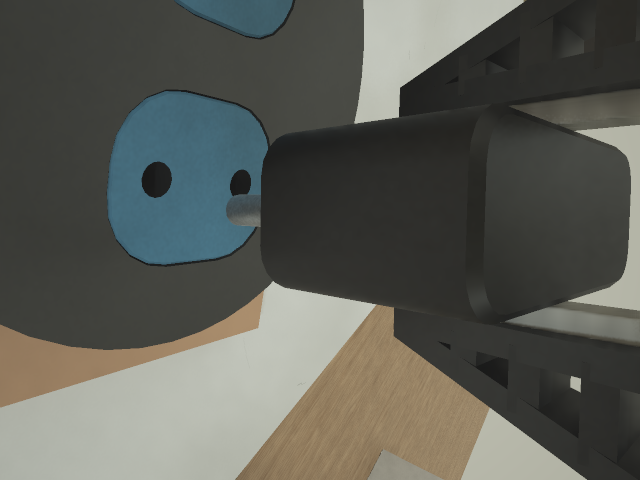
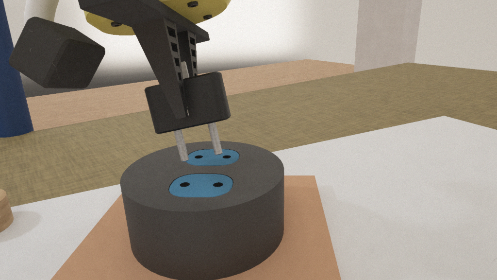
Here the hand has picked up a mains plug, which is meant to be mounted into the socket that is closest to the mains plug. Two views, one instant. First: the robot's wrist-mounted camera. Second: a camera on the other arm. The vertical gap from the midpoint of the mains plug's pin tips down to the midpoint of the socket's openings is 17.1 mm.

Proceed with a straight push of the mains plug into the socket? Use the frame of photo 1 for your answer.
No. Tilt the mains plug's back end 9° toward the bottom of the picture and 13° away from the viewer, pivoting on its leading end. Shift the mains plug 1.3 mm toward the top of the picture and 2.1 mm toward the viewer. Then slide it straight in.
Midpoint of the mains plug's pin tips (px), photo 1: (286, 211)
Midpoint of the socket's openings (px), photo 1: (202, 182)
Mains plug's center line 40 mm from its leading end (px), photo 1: (549, 216)
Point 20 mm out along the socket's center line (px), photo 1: (295, 204)
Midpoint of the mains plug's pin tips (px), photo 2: (201, 157)
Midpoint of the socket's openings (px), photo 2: (201, 184)
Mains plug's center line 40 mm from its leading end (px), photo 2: (184, 84)
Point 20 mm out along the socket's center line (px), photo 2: (198, 151)
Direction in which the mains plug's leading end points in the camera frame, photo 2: [0.21, 0.97, 0.15]
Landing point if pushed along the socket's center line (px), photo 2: (204, 185)
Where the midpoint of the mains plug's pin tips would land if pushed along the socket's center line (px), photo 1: (209, 191)
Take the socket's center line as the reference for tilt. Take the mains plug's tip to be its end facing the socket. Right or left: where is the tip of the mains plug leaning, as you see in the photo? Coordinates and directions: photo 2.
right
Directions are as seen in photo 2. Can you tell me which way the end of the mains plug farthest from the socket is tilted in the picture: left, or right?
Left
